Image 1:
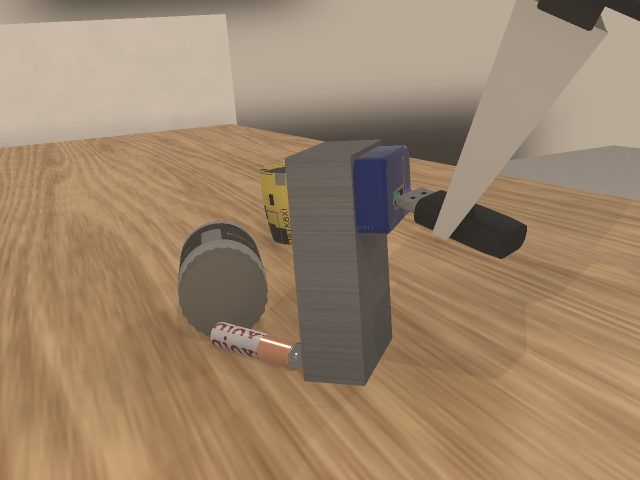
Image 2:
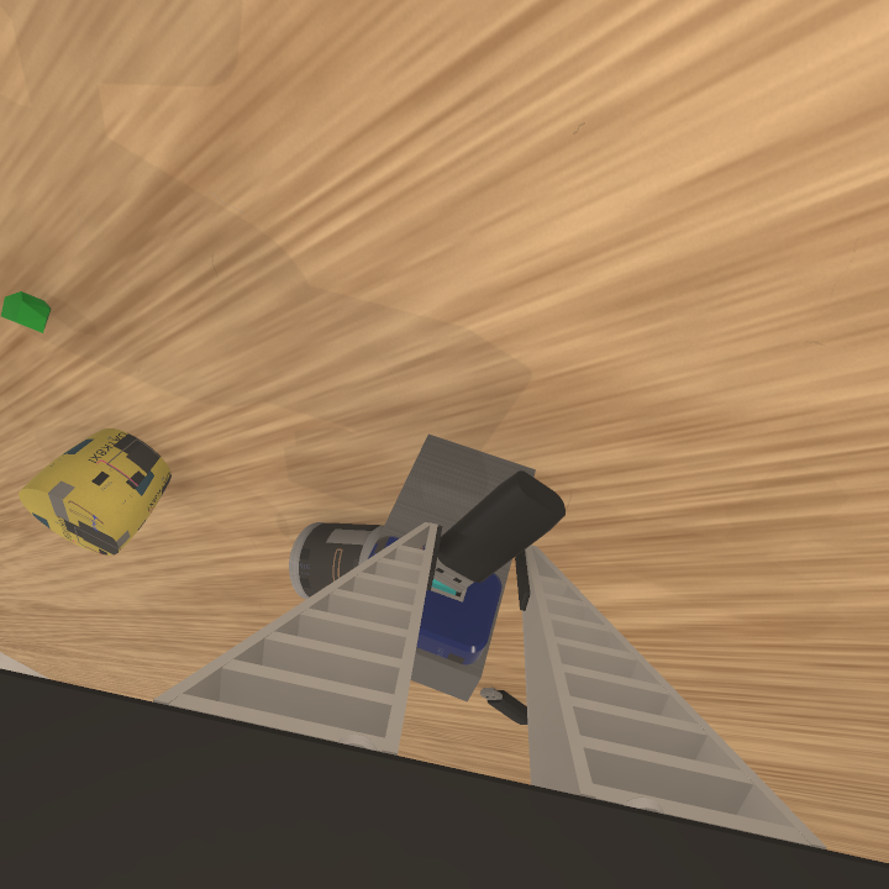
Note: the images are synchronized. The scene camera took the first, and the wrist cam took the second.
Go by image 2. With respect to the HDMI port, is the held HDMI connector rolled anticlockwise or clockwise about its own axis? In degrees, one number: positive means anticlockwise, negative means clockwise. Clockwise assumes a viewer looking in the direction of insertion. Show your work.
Across its tip, its midline runs from (420,565) to (459,587)
Matched to the HDMI port, that would run from (421,562) to (459,589)
So it's rolled about 9° anticlockwise
Answer: 9
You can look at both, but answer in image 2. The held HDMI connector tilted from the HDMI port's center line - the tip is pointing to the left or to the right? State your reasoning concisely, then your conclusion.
Tip at (440,576)
30 mm back along its center line: (509,520)
If it were straight, that would be at (456,519)
The difference has a component of 52.5 px to the right
At about 3.99 px/mm, that's 52.5 / 3.99 = 13.2 mm
Its rear end leans asin(13.2 / 30) = 26° that way, so its tip points to the left
Answer: Left
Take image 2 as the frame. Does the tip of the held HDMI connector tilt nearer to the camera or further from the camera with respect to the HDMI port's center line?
Nearer
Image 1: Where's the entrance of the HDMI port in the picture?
(398,197)
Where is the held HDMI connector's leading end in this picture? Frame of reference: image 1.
(408,197)
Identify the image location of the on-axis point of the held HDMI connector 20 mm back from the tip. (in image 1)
(455,217)
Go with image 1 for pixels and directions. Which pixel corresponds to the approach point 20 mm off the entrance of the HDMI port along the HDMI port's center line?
(456,196)
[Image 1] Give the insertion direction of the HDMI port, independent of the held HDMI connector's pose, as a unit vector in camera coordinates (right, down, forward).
[-0.95, -0.01, 0.33]
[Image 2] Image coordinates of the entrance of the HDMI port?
(439,581)
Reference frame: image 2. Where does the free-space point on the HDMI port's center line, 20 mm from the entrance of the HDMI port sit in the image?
(449,547)
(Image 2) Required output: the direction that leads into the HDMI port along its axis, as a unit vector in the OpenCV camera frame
[-0.13, 0.65, 0.74]
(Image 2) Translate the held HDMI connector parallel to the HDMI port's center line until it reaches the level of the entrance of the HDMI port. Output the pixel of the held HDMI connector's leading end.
(439,581)
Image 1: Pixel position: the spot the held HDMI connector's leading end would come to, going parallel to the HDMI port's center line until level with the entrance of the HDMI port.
(398,197)
